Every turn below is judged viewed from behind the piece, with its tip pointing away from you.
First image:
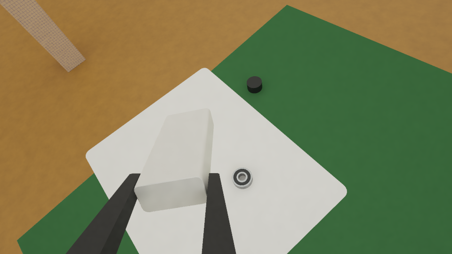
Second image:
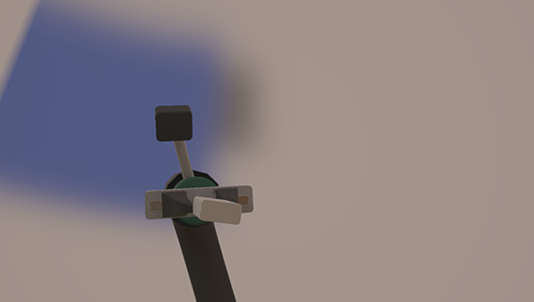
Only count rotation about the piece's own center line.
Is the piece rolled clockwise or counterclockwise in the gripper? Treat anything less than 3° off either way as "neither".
Counterclockwise
